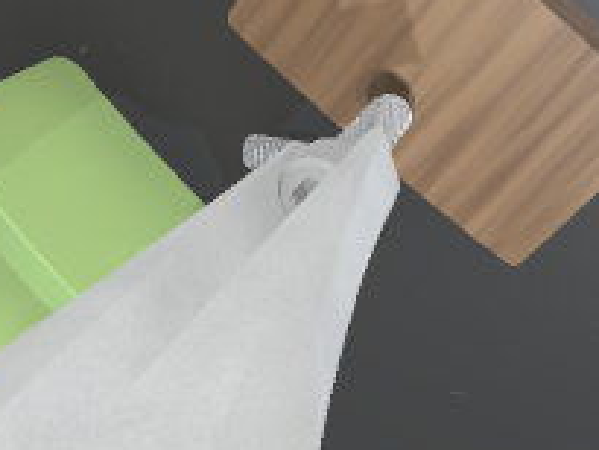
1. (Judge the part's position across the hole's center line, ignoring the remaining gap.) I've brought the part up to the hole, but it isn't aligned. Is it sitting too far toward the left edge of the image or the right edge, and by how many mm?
The right edge, 4.1 mm
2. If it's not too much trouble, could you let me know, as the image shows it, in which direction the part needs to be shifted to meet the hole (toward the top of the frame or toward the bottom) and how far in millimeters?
Toward the top of the frame, 1.6 mm
